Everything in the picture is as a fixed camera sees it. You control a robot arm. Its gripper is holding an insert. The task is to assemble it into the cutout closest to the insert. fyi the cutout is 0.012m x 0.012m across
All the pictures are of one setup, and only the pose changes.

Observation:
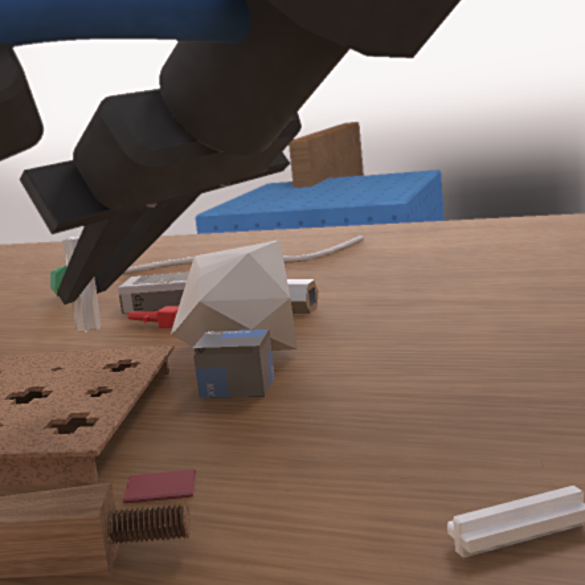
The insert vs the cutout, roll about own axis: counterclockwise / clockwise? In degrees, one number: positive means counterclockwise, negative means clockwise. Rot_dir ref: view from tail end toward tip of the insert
-15

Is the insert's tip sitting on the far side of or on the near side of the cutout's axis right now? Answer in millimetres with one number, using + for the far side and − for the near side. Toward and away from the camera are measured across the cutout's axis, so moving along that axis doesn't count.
-4.5

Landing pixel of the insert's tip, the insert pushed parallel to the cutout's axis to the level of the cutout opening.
(99, 395)

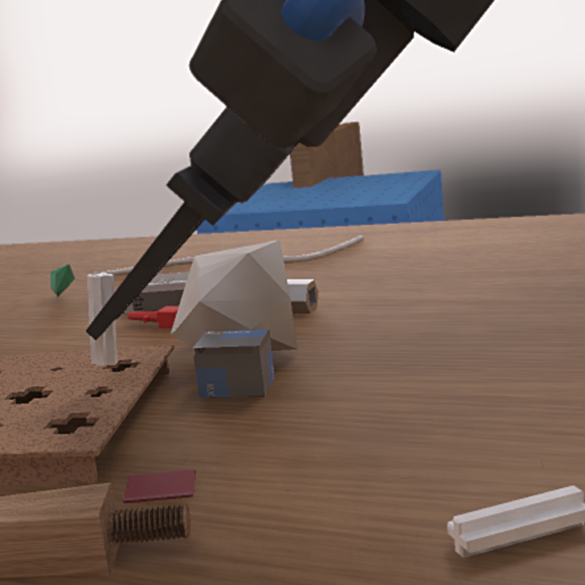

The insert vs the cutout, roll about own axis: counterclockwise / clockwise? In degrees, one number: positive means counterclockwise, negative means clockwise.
0

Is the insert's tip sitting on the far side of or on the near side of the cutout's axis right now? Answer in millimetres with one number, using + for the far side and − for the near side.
0.0

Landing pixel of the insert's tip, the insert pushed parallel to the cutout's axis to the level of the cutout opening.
(108, 389)

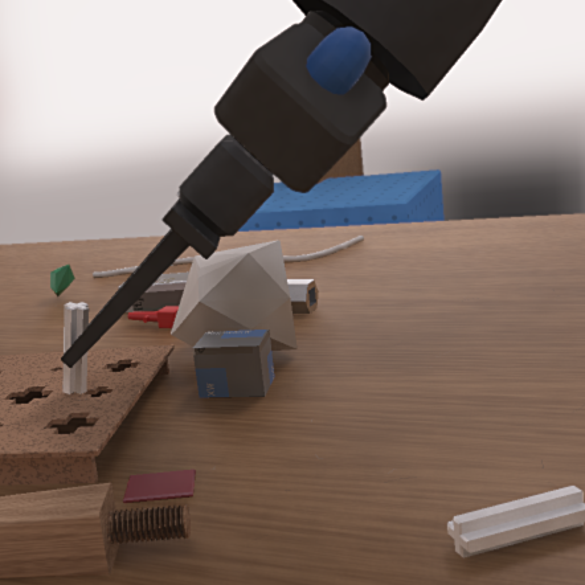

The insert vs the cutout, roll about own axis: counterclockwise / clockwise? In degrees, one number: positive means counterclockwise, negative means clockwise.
-22

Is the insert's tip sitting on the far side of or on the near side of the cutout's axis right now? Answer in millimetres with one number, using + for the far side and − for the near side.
3.9

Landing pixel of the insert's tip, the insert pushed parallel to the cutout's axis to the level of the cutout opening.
(74, 393)

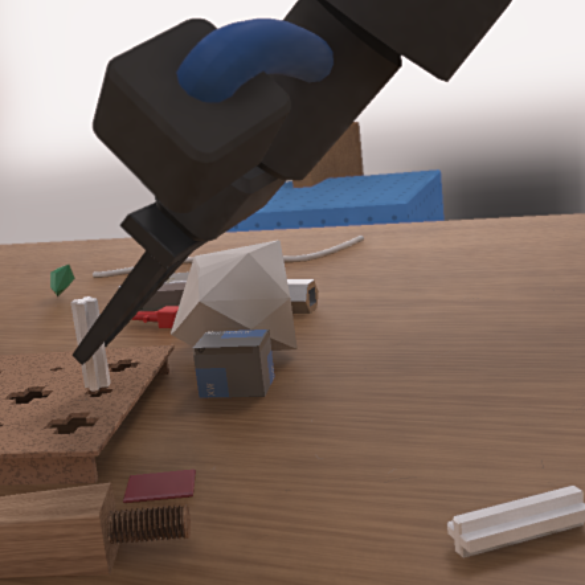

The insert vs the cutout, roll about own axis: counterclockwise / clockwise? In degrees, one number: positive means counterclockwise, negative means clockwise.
0

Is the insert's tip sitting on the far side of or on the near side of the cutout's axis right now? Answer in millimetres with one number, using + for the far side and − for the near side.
-0.5

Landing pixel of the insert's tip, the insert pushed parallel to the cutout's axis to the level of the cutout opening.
(98, 392)

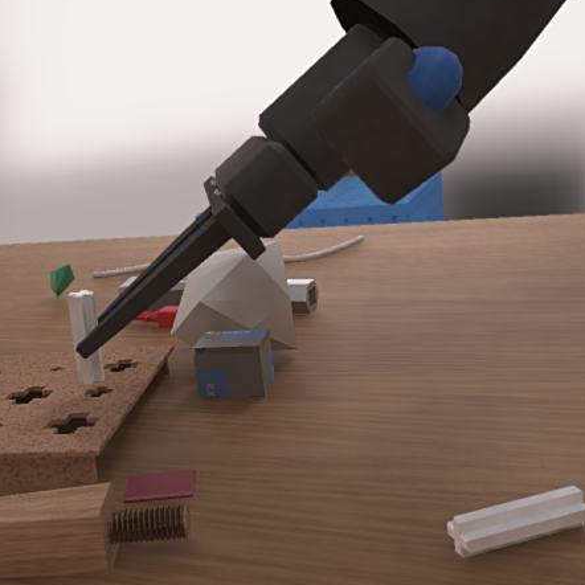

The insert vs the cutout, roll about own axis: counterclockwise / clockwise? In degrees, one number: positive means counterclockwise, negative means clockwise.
1

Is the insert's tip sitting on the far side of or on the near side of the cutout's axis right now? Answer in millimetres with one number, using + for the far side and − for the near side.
-2.6

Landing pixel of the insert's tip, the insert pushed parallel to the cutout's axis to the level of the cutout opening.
(94, 394)

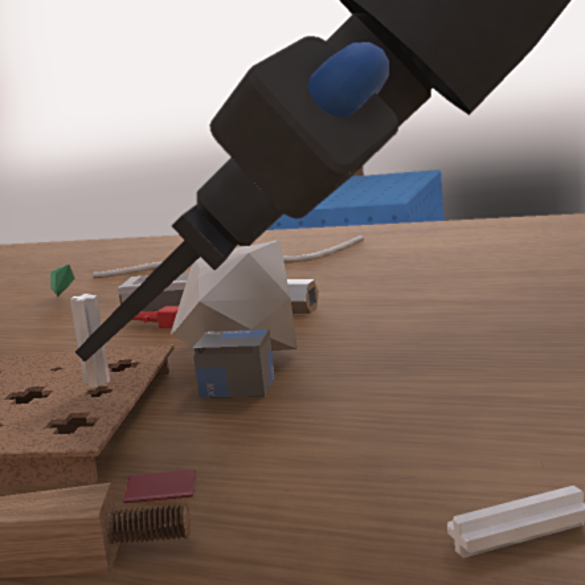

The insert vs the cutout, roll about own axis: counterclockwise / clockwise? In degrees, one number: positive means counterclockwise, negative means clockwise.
0

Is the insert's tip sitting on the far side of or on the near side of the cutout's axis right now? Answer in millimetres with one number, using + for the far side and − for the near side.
0.0

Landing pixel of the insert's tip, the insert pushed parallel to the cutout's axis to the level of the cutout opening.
(98, 391)

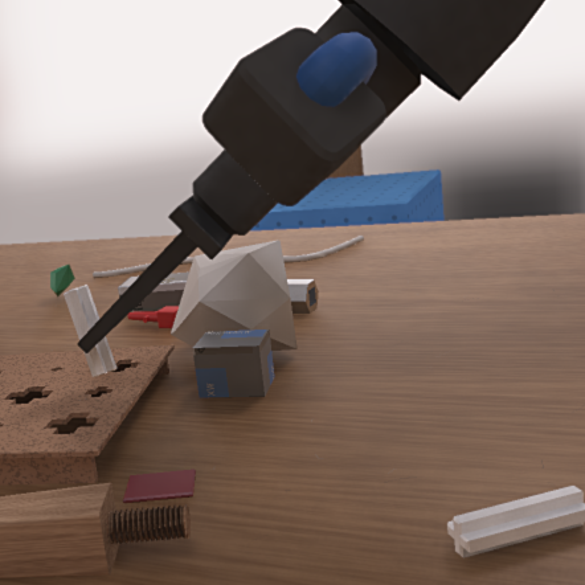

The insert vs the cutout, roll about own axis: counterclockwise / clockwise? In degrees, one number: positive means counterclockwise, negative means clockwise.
4

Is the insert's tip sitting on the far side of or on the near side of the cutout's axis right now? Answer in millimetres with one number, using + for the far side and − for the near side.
1.9

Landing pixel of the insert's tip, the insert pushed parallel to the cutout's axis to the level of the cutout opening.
(107, 388)

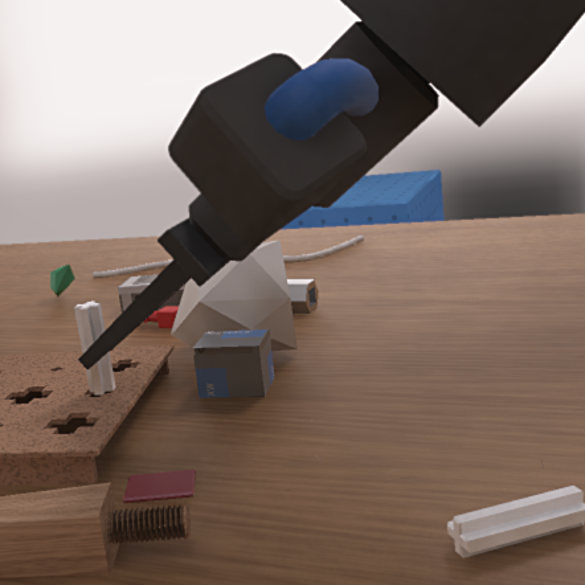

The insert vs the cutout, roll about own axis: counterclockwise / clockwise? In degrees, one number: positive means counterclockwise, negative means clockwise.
-1

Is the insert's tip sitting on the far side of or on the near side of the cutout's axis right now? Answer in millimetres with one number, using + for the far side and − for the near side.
-0.8

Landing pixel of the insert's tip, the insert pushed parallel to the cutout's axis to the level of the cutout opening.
(103, 391)
